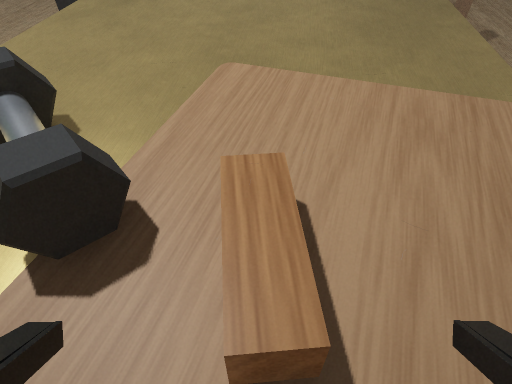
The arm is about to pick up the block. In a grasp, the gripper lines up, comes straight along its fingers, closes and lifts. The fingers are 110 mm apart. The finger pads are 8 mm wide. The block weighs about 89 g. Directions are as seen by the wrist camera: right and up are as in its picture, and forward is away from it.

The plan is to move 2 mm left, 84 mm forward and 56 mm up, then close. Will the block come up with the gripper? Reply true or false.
false

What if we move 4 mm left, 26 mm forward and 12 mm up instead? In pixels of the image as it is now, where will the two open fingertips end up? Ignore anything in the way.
[94, 269] and [398, 268]

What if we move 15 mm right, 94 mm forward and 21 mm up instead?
[186, 226] and [381, 225]
